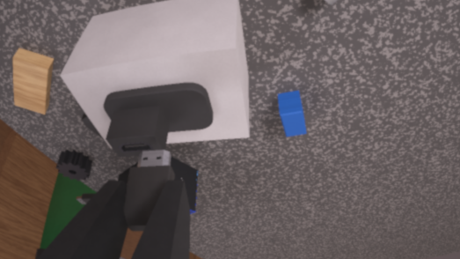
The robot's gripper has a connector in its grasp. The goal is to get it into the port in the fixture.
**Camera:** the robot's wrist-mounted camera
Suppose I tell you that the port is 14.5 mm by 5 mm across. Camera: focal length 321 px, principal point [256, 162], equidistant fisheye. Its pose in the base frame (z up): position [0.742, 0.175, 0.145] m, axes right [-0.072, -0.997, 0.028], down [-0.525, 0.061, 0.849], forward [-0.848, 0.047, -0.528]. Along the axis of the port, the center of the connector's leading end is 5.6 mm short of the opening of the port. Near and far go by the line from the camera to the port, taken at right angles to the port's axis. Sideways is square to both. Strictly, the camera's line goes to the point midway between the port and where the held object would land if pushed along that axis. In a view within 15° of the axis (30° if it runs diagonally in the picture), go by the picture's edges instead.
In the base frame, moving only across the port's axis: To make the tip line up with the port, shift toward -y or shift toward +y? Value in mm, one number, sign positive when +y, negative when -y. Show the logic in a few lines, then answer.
Move to the right ≈ -9.3 mm, along [-0.45, -0.89, 0.00]
Move away from the viewer ≈ 7.2 mm, along [-0.89, 0.45, 0.00]
y: -9.3 × -0.89 + 7.2 × 0.45 = 11.5 mm
Answer: 11.5
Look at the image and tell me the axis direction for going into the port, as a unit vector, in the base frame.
[0.00, 0.00, -1.00]
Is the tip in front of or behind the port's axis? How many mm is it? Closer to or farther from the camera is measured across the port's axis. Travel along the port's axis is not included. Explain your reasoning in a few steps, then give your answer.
Tip at [154, 153], port at [135, 147]
Gap along the axis ≈ 5.6 mm
Pushed straight in, it lands at [156, 142]
Its miss has a component of 8.7 px toward the viewer
Scale that way ≈ 1.21 px/mm
Offset = 8.7 / 1.21 = 7.2 mm
Answer: In front, 7.2 mm
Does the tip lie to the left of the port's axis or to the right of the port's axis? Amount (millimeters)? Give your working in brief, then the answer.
Tip at [154, 153], port at [135, 147]
Gap along the axis ≈ 5.6 mm
Pushed straight in, it lands at [156, 142]
Its miss has a component of 20.0 px to the right
Scale that way ≈ 2.15 px/mm
Offset = 20.0 / 2.15 = 9.3 mm
Answer: Right, 9.3 mm
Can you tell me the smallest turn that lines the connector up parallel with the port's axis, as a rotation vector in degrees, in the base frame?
[-2, -1, 0]
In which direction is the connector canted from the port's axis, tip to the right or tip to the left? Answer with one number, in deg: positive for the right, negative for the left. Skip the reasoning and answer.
-1
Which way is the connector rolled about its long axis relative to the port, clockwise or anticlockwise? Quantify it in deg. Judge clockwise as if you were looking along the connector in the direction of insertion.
Clockwise, 3°
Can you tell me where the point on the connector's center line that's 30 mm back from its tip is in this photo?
[146, 216]
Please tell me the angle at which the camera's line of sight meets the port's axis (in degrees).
57°
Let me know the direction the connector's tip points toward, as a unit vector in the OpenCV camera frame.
[-0.05, -0.84, 0.54]
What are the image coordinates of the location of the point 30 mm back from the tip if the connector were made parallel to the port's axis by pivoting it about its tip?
[145, 216]
